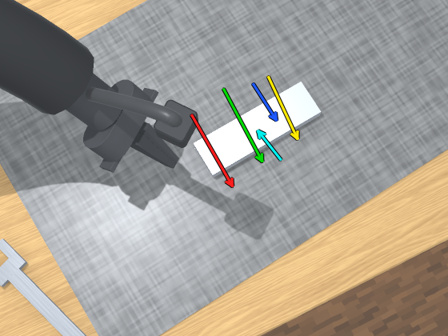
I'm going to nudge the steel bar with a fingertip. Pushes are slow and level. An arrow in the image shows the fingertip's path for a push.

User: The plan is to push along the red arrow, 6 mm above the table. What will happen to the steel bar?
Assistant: It slides, and turns counterclockwise by about 40° (seen from above).
